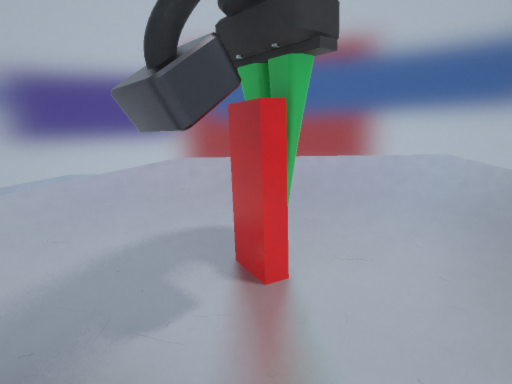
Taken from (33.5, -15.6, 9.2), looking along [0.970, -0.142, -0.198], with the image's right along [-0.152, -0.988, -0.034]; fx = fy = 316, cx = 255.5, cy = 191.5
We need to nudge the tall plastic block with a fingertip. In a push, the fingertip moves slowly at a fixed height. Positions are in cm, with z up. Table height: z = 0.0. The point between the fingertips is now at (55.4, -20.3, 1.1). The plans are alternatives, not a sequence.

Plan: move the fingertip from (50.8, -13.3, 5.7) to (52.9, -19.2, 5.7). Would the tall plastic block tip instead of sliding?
Yes

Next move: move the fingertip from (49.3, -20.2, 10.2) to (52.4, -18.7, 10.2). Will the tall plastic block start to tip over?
Yes
